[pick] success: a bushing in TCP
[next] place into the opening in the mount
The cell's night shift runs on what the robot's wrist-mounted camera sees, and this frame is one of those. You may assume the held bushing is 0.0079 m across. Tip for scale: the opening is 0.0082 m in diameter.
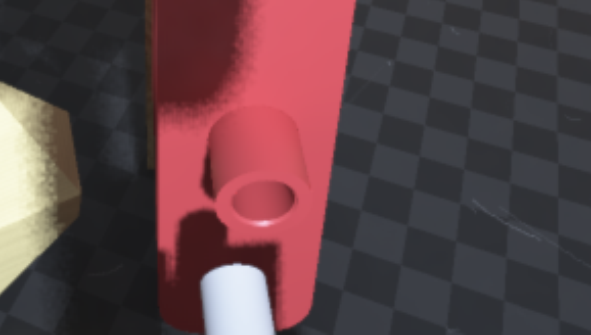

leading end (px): x=232, y=282
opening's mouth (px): x=263, y=203
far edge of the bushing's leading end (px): x=235, y=299
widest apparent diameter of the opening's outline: 63 px
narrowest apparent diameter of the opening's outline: 41 px
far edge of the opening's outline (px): x=266, y=223
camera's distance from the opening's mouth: 12.0 cm
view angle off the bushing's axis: 62°
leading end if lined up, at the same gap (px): x=274, y=271
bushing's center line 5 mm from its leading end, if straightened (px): x=237, y=323
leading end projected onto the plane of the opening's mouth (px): x=225, y=214
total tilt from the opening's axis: 5°
